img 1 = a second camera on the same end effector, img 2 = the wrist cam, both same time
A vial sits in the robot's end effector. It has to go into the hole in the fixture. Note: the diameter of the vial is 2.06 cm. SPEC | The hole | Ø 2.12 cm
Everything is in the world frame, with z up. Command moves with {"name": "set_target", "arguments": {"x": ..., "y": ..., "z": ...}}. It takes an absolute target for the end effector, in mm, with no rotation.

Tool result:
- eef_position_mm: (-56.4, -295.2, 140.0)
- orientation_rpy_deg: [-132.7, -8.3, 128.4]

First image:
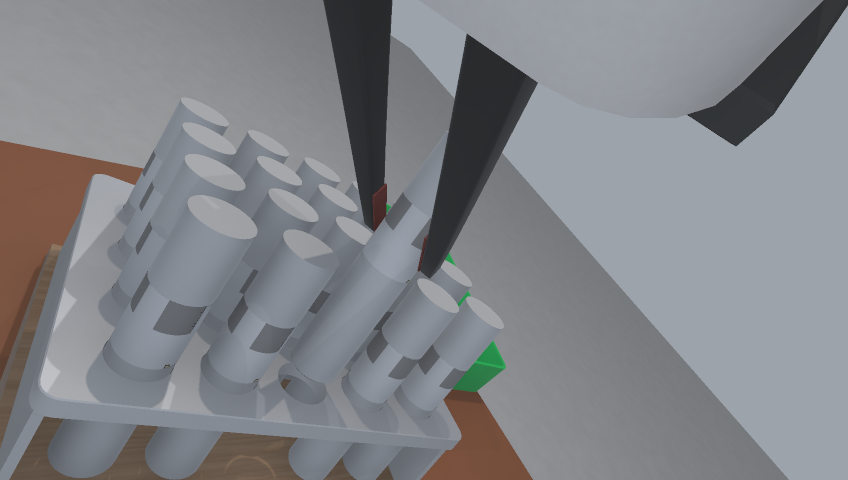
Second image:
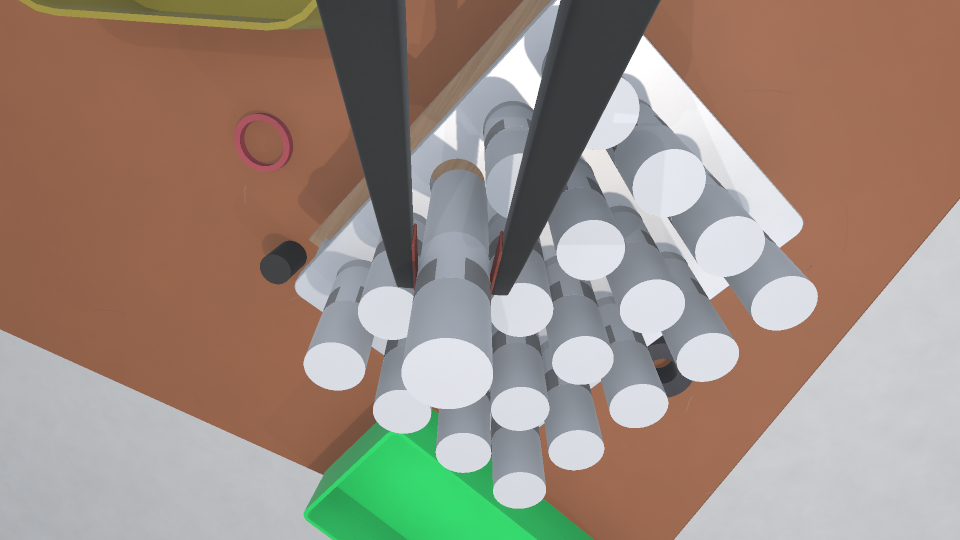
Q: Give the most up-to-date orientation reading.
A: [-132.7, -8.3, 128.4]
